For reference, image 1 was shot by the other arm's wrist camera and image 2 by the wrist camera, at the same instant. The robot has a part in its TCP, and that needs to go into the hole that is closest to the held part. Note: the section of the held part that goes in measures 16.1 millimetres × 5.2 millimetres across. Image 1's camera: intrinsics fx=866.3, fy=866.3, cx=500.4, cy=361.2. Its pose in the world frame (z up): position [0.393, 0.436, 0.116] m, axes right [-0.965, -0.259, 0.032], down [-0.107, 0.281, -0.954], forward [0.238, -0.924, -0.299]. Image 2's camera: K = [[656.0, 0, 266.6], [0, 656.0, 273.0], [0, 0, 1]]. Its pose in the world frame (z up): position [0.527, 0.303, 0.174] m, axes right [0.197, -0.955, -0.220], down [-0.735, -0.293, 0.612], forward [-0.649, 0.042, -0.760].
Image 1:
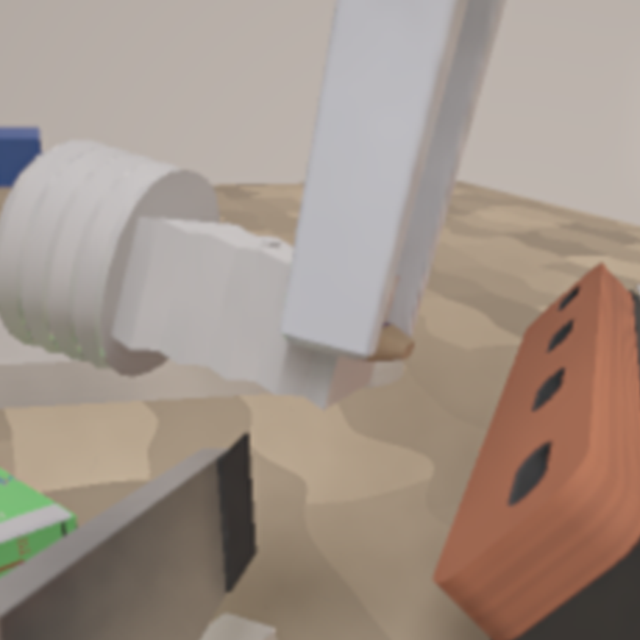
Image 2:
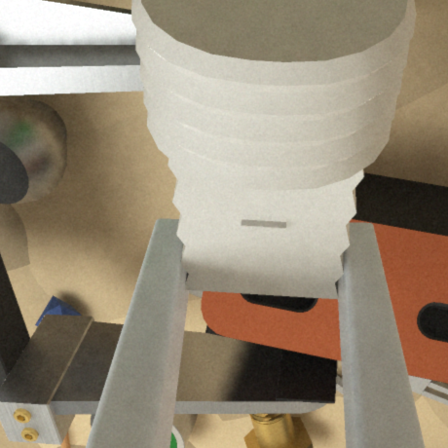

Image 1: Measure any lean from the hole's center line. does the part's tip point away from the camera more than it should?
no

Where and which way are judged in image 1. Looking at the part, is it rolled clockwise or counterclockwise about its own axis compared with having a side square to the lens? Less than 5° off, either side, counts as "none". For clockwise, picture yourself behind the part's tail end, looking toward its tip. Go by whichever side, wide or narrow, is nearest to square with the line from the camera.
Clockwise

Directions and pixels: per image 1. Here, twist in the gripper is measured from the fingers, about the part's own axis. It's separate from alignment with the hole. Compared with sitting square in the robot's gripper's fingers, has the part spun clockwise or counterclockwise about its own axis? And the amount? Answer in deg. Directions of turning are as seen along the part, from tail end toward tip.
1.7° clockwise

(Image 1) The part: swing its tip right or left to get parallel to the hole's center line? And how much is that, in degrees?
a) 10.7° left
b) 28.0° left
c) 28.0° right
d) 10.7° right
b

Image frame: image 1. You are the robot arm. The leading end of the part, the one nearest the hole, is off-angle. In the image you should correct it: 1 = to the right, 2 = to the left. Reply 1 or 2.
2

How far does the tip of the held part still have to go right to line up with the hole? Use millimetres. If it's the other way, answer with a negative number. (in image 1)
+0.3

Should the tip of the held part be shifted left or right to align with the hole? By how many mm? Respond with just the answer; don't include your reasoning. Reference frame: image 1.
0.3 mm right

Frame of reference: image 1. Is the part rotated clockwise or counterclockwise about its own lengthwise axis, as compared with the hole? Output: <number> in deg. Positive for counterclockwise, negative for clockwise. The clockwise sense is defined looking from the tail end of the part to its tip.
+9.8

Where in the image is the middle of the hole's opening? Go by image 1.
(530, 472)

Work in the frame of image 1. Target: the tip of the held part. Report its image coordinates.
(408, 350)

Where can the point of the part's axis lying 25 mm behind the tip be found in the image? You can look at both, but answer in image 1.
(264, 305)

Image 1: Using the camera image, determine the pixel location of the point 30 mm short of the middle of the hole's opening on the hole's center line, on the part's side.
(404, 343)

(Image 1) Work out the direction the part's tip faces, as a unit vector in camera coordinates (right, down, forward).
[0.95, 0.30, -0.05]

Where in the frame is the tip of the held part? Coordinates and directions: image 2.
(263, 274)

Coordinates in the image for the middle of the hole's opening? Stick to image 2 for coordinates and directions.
(278, 289)

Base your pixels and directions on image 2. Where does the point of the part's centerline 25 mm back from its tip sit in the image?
(266, 186)

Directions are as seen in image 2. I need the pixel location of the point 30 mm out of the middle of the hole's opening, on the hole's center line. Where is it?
(264, 275)

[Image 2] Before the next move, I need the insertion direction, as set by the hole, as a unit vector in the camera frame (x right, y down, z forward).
[0.11, 0.12, 0.99]

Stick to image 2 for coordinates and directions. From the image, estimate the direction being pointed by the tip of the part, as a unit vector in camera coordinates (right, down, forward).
[-0.03, 0.60, 0.80]

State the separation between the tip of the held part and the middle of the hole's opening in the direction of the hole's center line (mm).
28.8

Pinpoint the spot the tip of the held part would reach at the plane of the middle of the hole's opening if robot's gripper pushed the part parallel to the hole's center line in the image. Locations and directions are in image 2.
(276, 288)

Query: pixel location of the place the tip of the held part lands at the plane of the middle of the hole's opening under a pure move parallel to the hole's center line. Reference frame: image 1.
(529, 474)
